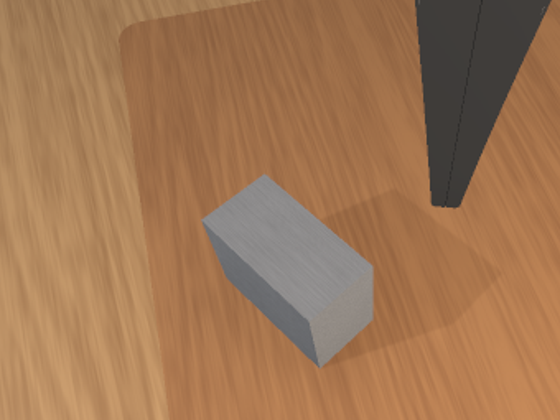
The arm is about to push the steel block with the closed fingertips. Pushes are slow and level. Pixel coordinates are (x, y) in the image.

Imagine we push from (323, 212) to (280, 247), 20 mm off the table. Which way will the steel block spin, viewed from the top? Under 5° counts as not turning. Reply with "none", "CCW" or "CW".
CCW
